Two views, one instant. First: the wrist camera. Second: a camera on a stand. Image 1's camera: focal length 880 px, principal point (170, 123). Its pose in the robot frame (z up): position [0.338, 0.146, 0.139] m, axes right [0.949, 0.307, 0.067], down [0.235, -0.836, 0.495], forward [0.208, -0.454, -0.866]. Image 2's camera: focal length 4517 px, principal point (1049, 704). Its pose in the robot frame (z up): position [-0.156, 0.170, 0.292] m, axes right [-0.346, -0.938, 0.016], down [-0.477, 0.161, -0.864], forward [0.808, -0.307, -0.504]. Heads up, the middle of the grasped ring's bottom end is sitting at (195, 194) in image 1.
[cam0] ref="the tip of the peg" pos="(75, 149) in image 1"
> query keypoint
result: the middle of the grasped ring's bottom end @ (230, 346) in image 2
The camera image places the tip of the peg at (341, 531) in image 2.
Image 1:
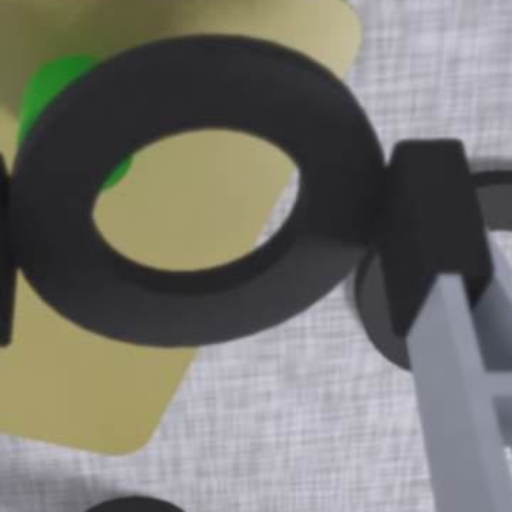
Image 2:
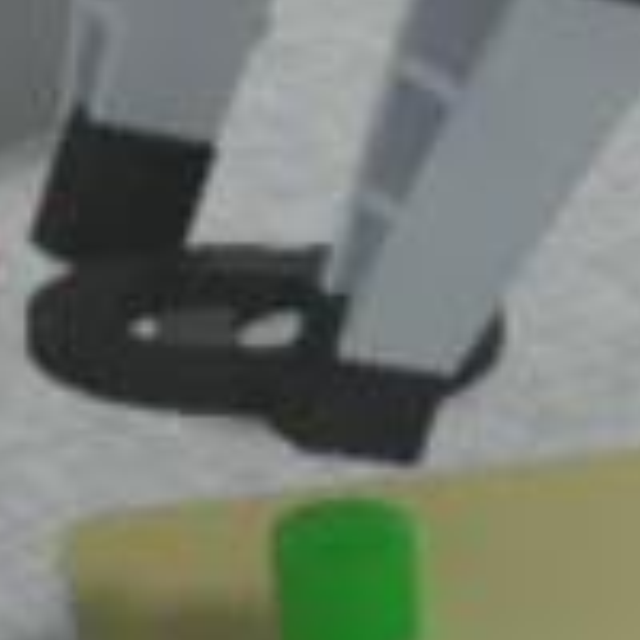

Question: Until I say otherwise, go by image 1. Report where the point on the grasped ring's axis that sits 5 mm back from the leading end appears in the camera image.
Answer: (201, 217)

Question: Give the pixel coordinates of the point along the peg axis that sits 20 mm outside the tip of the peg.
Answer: (72, 222)

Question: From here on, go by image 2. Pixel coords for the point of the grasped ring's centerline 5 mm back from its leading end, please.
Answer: (229, 309)

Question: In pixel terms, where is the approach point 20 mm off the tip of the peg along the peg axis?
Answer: (331, 391)

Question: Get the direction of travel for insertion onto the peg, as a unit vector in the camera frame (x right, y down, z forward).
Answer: [-0.02, 0.86, 0.50]

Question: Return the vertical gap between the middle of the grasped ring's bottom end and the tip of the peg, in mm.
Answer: 20.9 mm

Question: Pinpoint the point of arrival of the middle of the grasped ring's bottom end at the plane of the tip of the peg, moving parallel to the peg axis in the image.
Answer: (242, 491)

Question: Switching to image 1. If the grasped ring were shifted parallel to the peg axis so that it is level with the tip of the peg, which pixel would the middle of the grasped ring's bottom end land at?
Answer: (183, 119)

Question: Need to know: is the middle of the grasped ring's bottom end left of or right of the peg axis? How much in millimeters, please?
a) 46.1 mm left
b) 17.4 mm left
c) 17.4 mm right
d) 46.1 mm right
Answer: c

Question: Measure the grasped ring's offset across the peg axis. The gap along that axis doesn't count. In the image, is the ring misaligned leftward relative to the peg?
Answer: No

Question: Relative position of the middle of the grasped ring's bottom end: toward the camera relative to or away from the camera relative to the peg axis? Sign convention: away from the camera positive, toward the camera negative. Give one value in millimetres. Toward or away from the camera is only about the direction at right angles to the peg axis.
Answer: -4.3

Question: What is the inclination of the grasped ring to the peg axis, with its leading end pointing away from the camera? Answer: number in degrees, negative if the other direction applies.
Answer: -5.5

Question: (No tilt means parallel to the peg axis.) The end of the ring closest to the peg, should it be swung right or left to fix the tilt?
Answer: It should be swung right.
